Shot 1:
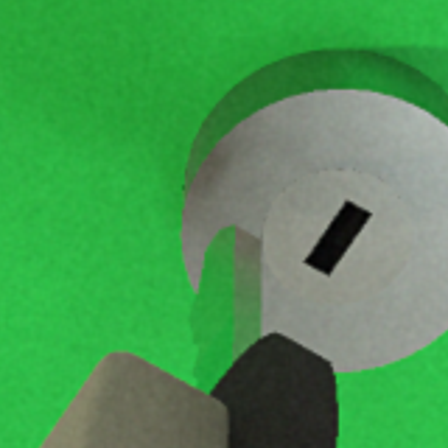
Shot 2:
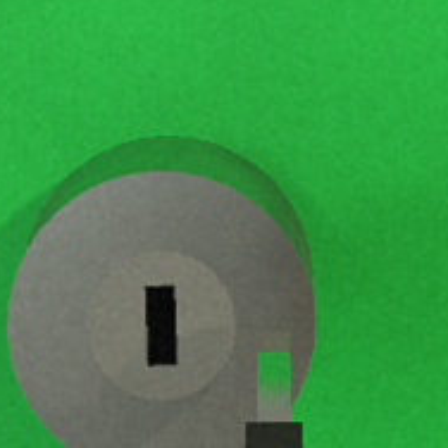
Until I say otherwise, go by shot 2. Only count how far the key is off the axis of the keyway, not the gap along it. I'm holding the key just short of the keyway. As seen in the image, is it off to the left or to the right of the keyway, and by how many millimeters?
To the right, 9.4 mm

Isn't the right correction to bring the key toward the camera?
No

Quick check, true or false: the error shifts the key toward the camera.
True

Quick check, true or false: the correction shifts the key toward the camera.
False
